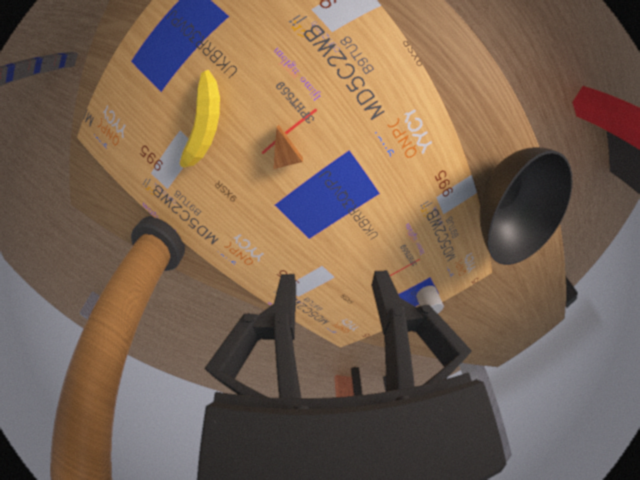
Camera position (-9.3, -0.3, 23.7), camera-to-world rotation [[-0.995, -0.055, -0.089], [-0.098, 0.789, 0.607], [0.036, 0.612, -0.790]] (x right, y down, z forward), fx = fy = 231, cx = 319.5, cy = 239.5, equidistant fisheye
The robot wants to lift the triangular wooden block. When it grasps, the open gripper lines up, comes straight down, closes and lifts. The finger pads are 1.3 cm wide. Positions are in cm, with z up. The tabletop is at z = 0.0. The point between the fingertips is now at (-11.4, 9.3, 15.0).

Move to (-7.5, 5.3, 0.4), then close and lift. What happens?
It's held firmly, and lifts cleanly.
